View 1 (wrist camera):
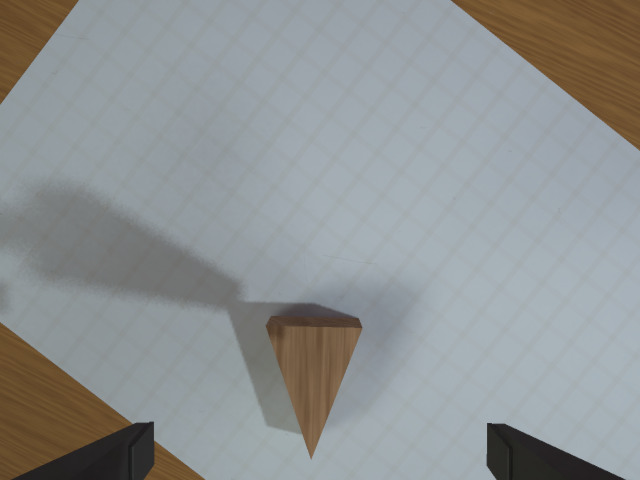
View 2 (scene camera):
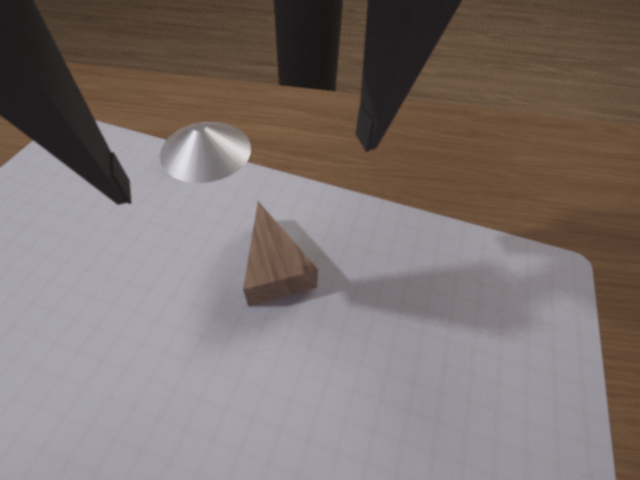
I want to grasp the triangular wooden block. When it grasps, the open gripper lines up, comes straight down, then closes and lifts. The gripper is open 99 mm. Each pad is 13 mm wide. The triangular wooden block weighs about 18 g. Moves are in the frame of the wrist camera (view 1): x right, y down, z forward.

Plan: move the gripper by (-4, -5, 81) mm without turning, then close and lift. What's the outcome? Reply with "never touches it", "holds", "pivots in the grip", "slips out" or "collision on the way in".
holds

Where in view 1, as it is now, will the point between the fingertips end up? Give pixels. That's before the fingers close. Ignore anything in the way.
(311, 356)

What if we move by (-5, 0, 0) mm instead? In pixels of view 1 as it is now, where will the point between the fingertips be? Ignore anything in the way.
(302, 443)

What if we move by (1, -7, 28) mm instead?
(324, 388)
